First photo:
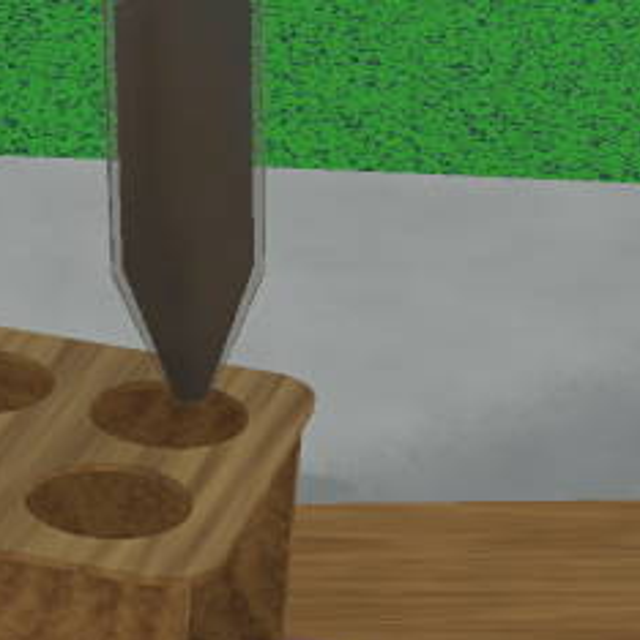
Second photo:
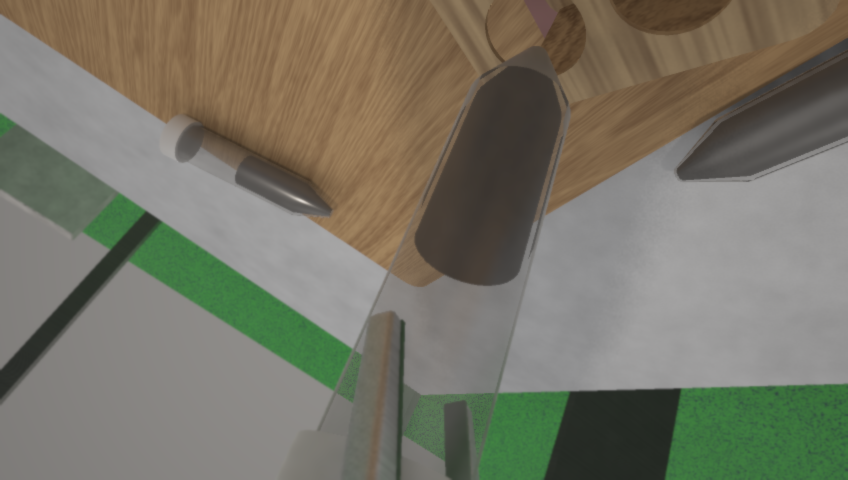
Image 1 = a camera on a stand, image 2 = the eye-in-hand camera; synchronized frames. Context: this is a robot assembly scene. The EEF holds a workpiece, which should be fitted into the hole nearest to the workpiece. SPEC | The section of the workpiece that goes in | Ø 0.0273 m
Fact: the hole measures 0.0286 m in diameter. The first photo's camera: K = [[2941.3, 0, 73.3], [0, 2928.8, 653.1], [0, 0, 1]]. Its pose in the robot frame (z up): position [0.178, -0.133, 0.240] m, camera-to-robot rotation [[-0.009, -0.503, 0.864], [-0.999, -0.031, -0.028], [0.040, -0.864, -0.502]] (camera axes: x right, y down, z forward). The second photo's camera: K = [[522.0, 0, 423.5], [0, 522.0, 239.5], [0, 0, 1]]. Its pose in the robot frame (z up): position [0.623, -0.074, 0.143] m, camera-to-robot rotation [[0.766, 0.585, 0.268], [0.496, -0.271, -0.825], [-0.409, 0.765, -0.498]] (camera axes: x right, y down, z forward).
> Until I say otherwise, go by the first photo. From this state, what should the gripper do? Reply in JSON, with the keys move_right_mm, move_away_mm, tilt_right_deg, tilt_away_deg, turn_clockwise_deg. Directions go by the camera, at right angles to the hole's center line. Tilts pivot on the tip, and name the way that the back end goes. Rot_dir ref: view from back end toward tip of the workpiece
{"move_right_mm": -3.8, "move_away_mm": -5.4, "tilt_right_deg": 5, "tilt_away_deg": -3, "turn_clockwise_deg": 0}
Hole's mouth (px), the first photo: (168, 413)
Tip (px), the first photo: (191, 399)
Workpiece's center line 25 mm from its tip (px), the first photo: (188, 267)
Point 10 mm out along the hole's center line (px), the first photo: (171, 362)
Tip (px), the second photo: (536, 56)
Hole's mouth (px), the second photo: (533, 34)
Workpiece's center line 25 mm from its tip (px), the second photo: (516, 112)
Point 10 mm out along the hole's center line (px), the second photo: (522, 55)
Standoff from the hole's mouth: 0.5 mm
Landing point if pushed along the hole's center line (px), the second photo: (536, 55)
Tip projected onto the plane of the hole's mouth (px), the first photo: (190, 401)
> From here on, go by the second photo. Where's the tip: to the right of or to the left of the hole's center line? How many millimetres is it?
3.5 mm right
